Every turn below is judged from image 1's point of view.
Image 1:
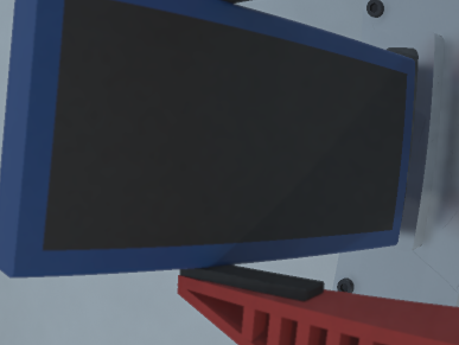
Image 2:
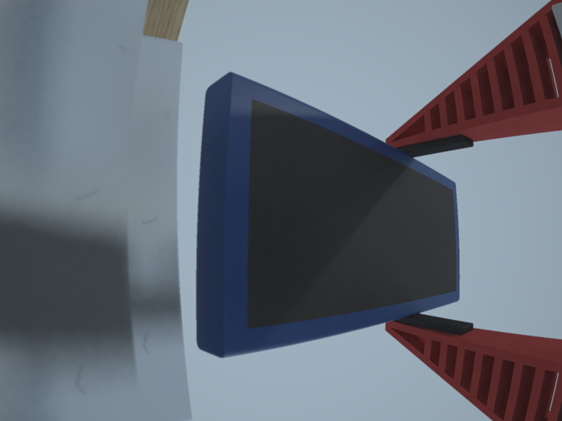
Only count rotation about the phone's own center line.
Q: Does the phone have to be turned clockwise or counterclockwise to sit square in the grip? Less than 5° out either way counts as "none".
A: none
